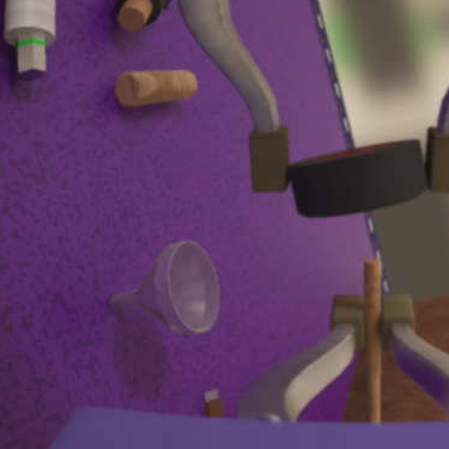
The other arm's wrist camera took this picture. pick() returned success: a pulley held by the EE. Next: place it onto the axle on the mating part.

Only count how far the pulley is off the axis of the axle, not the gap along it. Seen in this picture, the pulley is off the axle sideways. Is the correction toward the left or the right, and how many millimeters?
Toward the right, 3 mm

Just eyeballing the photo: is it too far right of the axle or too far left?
It's too far left.

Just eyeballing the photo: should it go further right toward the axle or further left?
It should go further right.

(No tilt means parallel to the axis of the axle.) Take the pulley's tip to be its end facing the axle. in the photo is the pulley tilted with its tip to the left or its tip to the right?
right

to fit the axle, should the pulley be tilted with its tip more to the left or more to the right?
left

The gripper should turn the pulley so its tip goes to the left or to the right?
So the tip goes to the left.

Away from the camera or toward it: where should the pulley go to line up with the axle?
Toward it

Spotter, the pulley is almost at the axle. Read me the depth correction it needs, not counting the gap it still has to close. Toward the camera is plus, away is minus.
+2 mm
